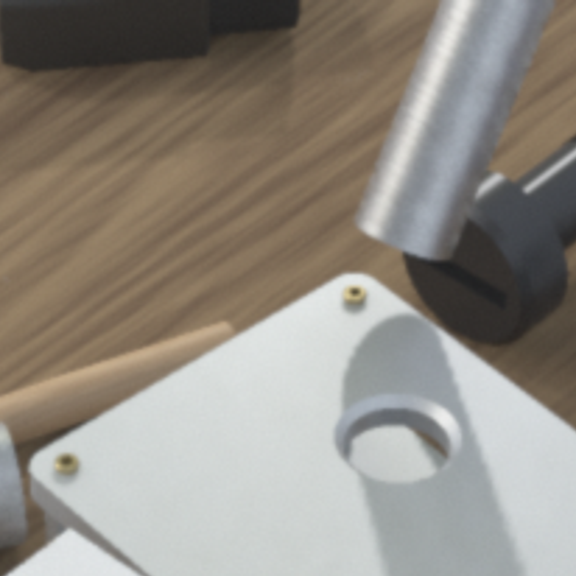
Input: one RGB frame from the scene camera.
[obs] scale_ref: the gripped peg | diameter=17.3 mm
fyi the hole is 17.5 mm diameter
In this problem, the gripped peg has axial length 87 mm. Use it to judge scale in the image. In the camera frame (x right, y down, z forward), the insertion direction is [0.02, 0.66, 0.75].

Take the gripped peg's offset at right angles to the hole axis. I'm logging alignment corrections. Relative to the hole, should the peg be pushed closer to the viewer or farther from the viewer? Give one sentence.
It should be pushed closer to the viewer.

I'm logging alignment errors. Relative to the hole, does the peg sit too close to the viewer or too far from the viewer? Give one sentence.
It sits too far from the viewer.

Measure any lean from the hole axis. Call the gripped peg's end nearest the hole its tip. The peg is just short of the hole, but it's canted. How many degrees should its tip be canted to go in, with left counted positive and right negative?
-18°

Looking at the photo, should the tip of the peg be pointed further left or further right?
It should be pointed further right.

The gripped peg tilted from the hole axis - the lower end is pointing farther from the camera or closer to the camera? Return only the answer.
closer

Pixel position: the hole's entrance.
x=397, y=437

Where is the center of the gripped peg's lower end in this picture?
x=402, y=238

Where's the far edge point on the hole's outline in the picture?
x=400, y=400

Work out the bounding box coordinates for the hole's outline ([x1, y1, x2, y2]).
[343, 400, 451, 475]

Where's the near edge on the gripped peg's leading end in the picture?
x=409, y=252

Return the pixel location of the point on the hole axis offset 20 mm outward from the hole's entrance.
x=404, y=346

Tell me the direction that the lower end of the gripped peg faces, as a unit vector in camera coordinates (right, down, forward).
[-0.34, 0.87, 0.36]

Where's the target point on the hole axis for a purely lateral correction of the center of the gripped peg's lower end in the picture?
x=401, y=387

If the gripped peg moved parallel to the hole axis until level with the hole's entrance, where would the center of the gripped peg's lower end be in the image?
x=398, y=289
